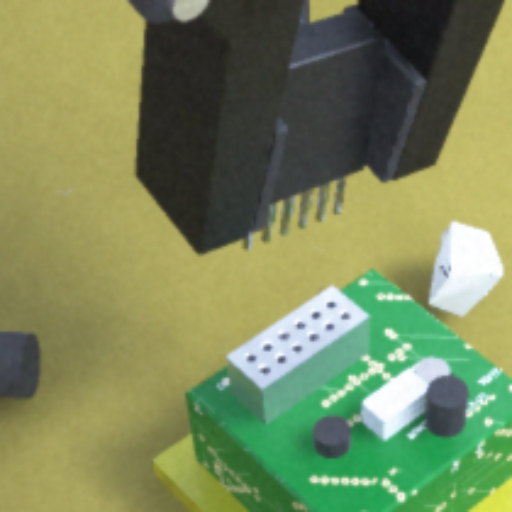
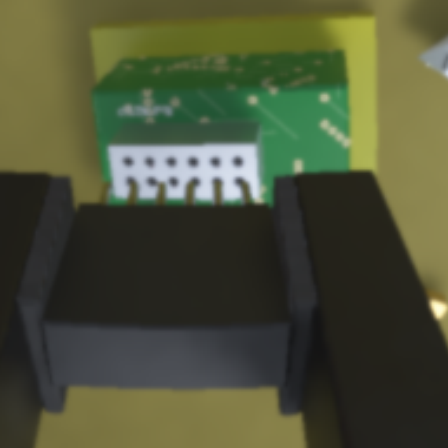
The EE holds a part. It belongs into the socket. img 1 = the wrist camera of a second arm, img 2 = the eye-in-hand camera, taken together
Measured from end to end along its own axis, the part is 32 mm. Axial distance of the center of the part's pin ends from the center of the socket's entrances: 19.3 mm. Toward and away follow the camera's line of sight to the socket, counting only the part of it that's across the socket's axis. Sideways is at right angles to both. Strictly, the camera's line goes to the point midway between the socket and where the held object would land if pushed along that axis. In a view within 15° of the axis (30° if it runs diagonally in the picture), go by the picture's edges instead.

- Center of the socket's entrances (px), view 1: (298,336)
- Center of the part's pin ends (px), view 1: (286,223)
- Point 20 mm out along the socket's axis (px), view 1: (294,249)
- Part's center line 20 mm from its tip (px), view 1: (298,113)
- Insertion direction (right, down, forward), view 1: [0.03, 0.57, 0.82]
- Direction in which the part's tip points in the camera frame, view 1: [-0.10, 0.65, 0.75]
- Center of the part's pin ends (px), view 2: (176,198)
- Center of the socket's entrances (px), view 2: (183,172)
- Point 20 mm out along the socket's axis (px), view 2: (154,238)
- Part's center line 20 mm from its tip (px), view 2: (171,288)
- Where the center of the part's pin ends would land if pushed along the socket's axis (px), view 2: (200,138)
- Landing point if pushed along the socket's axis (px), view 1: (291,306)
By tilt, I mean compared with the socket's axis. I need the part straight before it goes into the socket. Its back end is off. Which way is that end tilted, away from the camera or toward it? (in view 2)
Toward the camera.
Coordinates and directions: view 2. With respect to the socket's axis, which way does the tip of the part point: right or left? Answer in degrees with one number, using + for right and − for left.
-8.9
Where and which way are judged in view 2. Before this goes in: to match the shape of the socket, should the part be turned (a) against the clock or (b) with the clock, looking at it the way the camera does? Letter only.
a
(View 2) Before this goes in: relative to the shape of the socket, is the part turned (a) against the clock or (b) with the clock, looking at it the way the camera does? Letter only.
b
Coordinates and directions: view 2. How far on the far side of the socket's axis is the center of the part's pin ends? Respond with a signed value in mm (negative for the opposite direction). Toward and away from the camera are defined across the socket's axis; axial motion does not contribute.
-6.6
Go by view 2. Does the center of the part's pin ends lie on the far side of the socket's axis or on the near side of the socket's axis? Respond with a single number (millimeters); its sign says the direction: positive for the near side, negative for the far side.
6.6
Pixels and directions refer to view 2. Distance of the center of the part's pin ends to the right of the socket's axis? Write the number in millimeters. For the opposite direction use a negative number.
0.5
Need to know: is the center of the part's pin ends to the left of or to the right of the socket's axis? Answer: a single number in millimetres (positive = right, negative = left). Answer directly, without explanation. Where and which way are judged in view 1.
-0.9
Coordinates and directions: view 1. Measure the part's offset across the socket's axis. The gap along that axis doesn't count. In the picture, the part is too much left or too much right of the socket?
Too much left
